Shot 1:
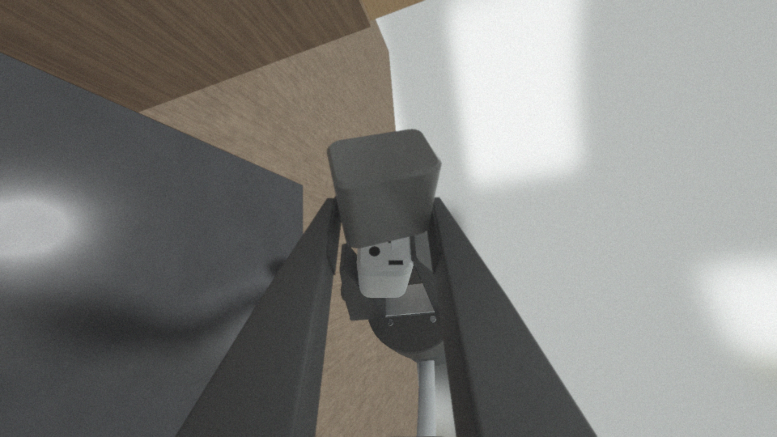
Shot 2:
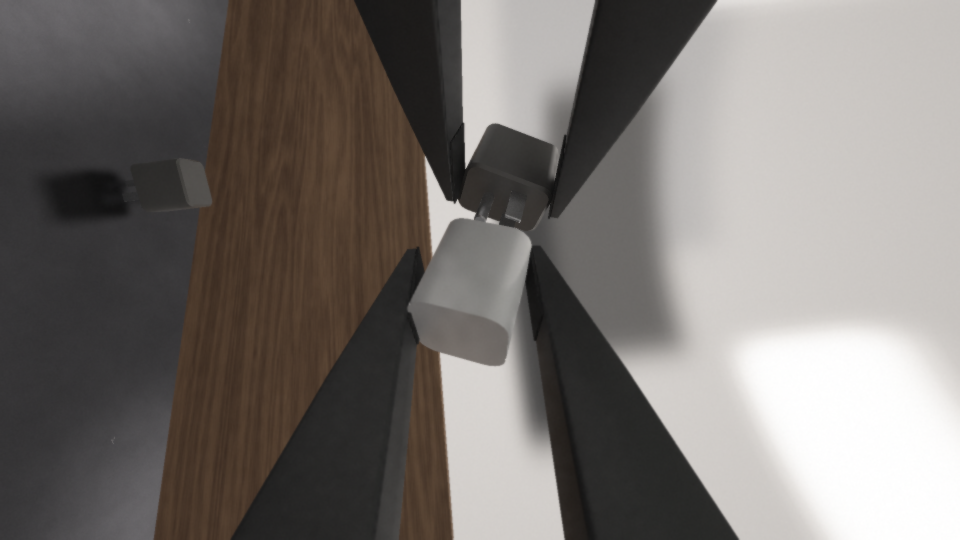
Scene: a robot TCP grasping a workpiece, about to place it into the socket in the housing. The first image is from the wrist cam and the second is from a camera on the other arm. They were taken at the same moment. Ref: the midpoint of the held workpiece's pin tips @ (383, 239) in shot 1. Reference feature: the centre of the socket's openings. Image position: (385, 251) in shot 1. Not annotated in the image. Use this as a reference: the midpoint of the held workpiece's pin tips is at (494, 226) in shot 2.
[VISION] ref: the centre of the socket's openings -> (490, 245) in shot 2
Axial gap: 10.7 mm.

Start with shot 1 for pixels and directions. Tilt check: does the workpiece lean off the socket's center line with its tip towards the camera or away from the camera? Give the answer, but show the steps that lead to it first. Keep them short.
If it were straight, the workpiece would be seen about 30° from end-on
It's seen about 33° from end-on
Its tail end leans 33 - 30 = 3° away from the camera, so its tip points towards the camera
Answer: towards
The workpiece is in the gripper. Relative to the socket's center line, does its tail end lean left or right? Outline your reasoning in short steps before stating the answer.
Tip at (383, 239)
50 mm back along its center line: (382, 160)
If it were straight, that would be at (388, 166)
The difference has a component of 6.2 px left
At about 2.91 px/mm, that's 6.2 / 2.91 = 2.1 mm
Its tail end leans asin(2.1 / 50) = 2° that way, so its tip points right
Answer: left
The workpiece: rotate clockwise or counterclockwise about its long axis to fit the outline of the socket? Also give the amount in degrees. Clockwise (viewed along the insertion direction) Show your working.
Across its tip, its midline runs from (367, 243) to (399, 236)
Matched to the socket, that would run from (367, 239) to (400, 239)
So it's rolled about 15° counterclockwise
Answer: 15 deg clockwise
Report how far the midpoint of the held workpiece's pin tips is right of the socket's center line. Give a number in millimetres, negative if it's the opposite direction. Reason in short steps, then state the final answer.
Tip at (383, 239), socket at (385, 251)
Gap along the axis ≈ 10.7 mm
Pushed straight in, it lands at (383, 249)
Its miss has a component of 2.8 px left
Scale that way ≈ 1.9 px/mm
Offset = 2.8 / 1.9 = 1.5 mm
Answer: -1.5
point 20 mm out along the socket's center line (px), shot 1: (387, 231)
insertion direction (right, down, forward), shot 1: [-0.04, 0.59, 0.81]
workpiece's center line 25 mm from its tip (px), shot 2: (506, 188)
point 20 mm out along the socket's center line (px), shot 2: (503, 209)
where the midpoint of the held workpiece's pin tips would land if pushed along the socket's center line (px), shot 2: (486, 246)
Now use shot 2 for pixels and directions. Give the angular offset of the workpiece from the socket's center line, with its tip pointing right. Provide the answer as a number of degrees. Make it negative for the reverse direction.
2
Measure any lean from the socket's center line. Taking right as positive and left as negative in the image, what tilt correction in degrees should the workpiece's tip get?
-2°
